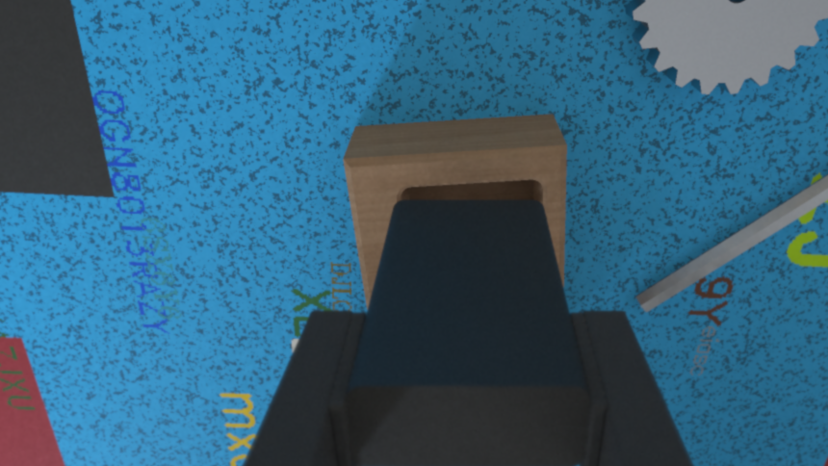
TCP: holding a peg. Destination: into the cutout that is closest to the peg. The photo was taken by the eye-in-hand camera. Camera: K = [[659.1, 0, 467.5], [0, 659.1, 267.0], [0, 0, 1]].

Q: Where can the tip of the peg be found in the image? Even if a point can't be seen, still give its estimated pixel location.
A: (468, 231)
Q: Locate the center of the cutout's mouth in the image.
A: (473, 215)
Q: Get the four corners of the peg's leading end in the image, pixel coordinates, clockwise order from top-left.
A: (392, 199), (545, 200), (541, 261), (396, 261)
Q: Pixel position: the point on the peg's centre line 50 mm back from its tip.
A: (468, 357)
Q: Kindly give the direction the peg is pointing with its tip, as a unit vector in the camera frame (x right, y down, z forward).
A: [0.00, -0.49, 0.87]
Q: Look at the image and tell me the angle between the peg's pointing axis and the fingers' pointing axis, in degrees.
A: 2°
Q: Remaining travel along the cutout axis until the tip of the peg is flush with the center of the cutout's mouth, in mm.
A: 12.7 mm
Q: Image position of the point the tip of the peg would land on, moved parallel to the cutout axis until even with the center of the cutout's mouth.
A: (467, 208)
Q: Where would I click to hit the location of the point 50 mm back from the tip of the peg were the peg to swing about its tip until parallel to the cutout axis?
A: (476, 362)
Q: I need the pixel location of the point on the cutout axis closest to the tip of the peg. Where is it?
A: (474, 238)
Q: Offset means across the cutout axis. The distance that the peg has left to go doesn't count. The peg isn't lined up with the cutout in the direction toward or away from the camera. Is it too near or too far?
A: Too near
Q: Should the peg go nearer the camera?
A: No
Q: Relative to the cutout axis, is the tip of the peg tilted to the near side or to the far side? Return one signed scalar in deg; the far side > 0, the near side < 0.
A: 1
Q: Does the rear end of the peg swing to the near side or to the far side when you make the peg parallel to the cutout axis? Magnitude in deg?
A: Far side, 1°
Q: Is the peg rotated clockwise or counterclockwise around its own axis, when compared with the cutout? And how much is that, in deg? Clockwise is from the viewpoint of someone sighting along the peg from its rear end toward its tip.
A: Clockwise, 3°
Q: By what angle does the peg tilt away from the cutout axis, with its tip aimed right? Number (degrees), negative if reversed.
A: 2
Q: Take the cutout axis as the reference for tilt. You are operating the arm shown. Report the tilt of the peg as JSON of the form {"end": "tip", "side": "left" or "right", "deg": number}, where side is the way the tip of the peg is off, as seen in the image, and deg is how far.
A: {"end": "tip", "side": "right", "deg": 2}
